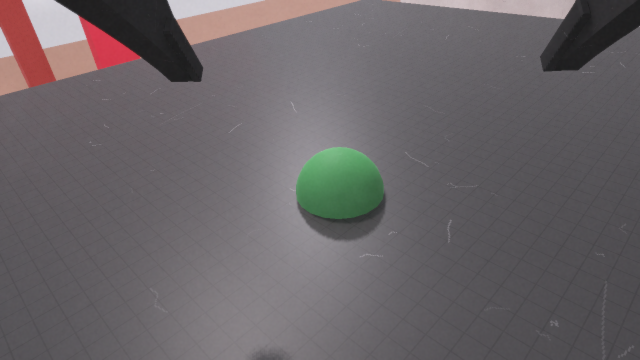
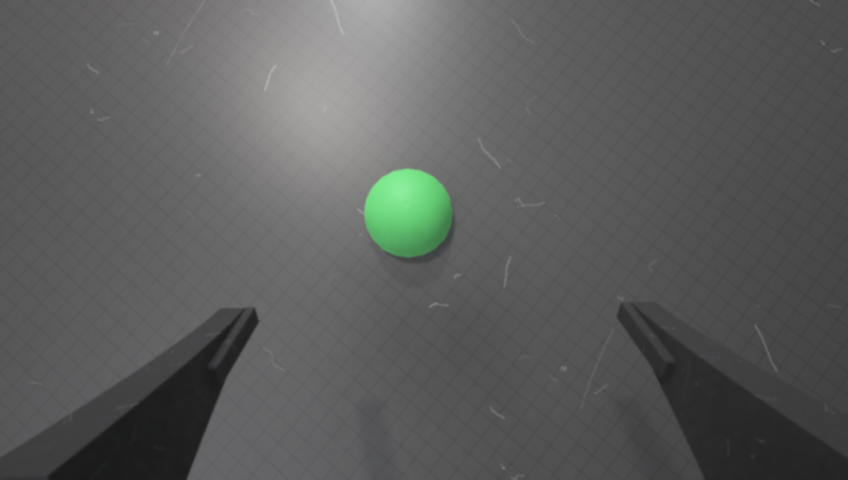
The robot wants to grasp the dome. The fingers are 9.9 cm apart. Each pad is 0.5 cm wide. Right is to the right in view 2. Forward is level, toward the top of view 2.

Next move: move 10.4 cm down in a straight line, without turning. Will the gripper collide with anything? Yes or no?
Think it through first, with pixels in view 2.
Path of the gripper's tip: (437, 311) to (432, 298)
Height above the table: 7.3 cm to -3.2 cm
After 7.2 cm, a finger hits the table at (543, 303).
Answer: Yes
